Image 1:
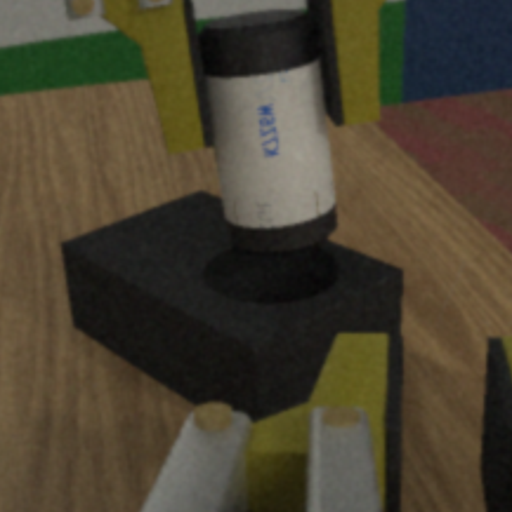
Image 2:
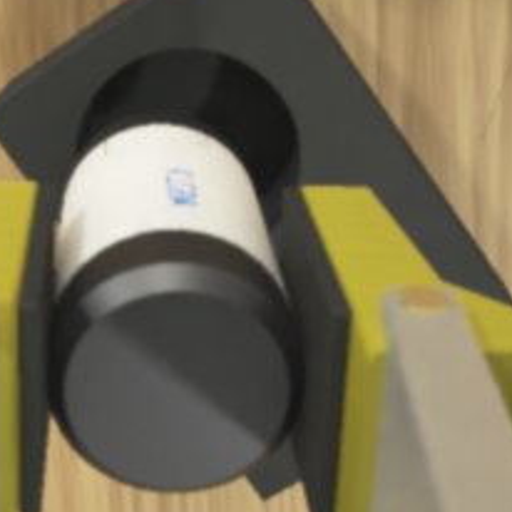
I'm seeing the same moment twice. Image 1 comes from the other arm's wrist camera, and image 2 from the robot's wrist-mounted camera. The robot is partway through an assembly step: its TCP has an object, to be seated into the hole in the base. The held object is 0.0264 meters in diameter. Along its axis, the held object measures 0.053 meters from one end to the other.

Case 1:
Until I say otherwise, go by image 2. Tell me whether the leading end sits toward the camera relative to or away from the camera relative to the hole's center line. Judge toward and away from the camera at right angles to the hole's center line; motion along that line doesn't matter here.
away
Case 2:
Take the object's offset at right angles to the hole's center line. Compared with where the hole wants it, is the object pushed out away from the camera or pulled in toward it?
Pushed out
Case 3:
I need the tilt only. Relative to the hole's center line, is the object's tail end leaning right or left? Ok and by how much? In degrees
right, 6.3 deg
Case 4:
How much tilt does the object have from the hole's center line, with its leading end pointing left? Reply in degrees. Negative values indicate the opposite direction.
6.3
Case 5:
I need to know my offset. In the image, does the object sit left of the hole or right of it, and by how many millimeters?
Left of it, 3.2 mm
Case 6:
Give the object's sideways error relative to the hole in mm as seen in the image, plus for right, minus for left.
-3.2 mm
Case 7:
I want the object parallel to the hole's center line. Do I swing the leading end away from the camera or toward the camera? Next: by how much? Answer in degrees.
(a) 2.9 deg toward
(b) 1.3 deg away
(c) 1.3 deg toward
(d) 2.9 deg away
d
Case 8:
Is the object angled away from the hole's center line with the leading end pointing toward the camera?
yes
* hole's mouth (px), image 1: (271, 270)
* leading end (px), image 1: (284, 236)
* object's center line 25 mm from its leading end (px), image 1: (270, 137)
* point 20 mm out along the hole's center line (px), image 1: (269, 193)
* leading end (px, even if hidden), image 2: (157, 196)
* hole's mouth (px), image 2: (186, 158)
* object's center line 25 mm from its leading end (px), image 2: (164, 271)
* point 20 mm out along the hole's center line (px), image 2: (180, 200)
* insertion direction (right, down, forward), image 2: [0.12, -0.24, 0.96]
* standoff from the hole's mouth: 6.7 mm
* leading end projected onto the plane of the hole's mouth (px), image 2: (160, 182)
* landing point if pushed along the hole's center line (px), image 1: (285, 261)
